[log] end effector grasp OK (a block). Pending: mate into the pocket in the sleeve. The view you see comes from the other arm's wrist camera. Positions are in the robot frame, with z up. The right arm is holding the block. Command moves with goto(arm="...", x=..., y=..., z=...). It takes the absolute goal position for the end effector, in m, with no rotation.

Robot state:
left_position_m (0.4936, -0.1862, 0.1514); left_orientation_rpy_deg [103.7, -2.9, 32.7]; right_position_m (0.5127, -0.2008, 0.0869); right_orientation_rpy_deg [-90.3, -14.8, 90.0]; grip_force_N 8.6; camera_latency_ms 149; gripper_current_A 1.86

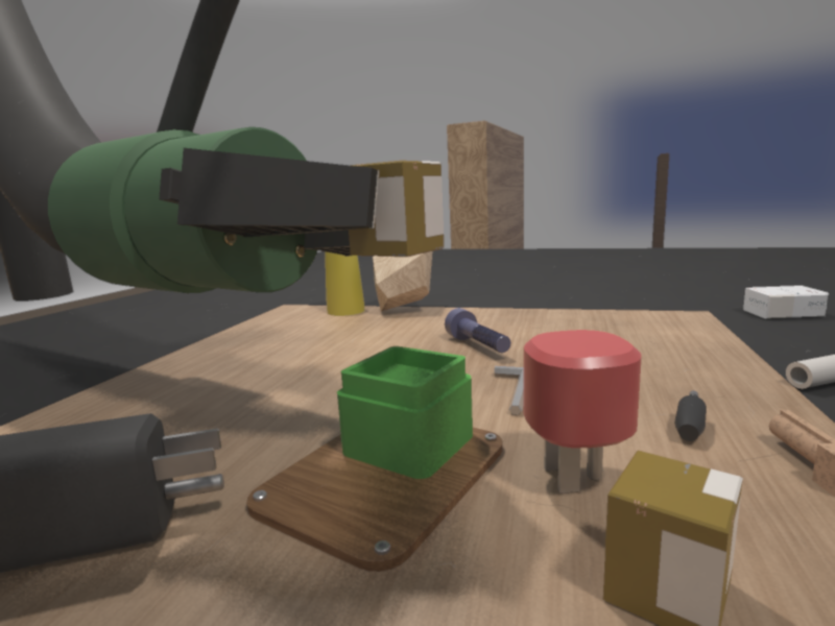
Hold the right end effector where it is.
goto(arm="right", x=0.5127, y=-0.2008, z=0.0869)
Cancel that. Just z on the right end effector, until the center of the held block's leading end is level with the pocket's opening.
goto(arm="right", x=0.5127, y=-0.2008, z=0.0476)
